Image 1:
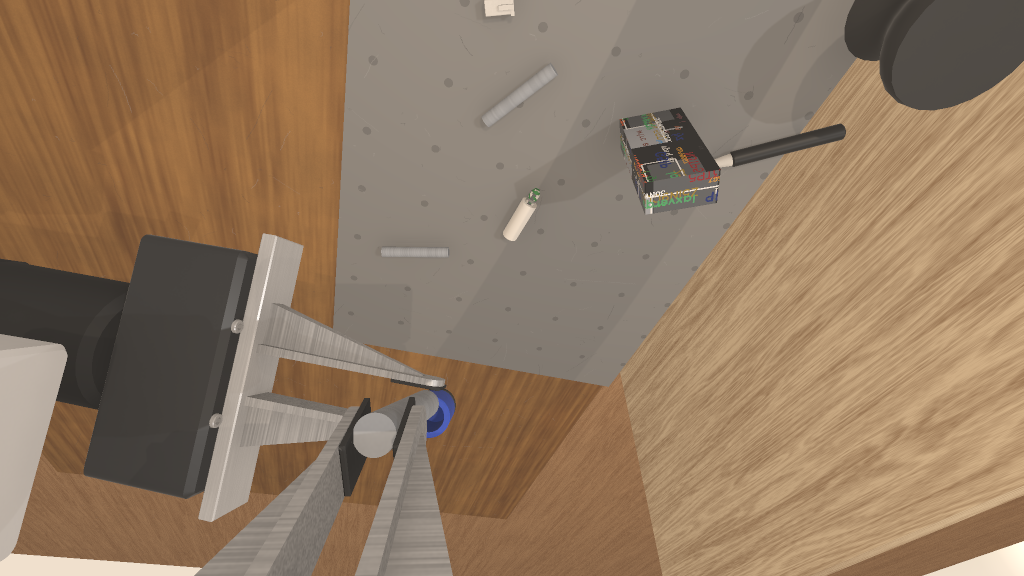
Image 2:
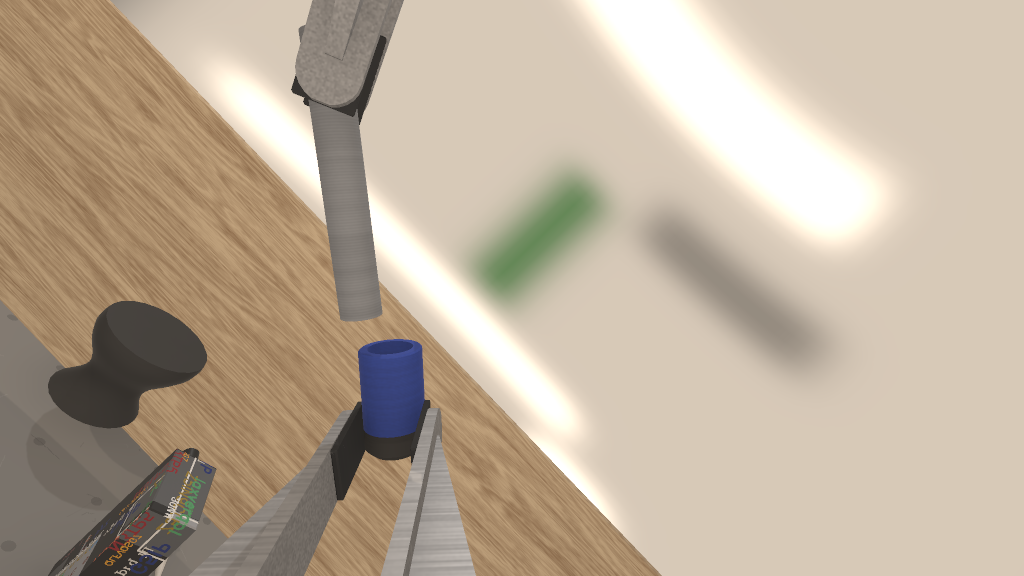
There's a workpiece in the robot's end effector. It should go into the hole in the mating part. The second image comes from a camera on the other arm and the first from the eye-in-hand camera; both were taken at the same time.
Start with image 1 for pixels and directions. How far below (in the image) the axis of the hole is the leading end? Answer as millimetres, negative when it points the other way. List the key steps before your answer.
Leading end at (425, 404), hole at (429, 417)
Gap along the axis ≈ 7.6 mm
Pushed straight in, it lands at (428, 400)
Its miss has a component of 16.9 px up in the image
Scale that way ≈ 3.05 px/mm
Offset = 16.9 / 3.05 = 5.5 mm
=> -5.5

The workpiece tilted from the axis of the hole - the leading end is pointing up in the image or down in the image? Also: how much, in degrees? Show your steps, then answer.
Leading end at (425, 404)
50 mm back along its center line: (382, 430)
If it were straight, that would be at (388, 443)
The difference has a component of 13.2 px up in the image
At about 4.83 px/mm, that's 13.2 / 4.83 = 2.7 mm
Its rear end leans asin(2.7 / 50) = 3° that way, so its leading end points down in the image
=> 3° down

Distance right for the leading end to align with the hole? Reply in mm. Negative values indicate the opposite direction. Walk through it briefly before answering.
Leading end at (425, 404), hole at (429, 417)
Gap along the axis ≈ 7.6 mm
Pushed straight in, it lands at (428, 400)
Its miss has a component of 0.9 px left
Scale that way ≈ 3.02 px/mm
Offset = 0.9 / 3.02 = 0.3 mm
=> 0.3
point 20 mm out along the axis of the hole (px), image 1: (419, 430)
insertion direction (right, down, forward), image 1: [-0.03, 0.08, 1.00]
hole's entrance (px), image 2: (390, 347)
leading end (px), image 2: (361, 315)
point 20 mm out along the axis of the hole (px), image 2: (384, 257)
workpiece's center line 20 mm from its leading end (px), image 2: (349, 222)
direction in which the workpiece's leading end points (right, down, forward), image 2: [0.06, 0.98, 0.21]
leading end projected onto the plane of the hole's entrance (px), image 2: (364, 349)

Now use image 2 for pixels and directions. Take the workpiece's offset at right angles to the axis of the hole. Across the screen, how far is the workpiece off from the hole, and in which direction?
5.5 mm to the left

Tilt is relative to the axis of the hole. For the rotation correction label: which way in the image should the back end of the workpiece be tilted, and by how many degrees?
Right, 3°
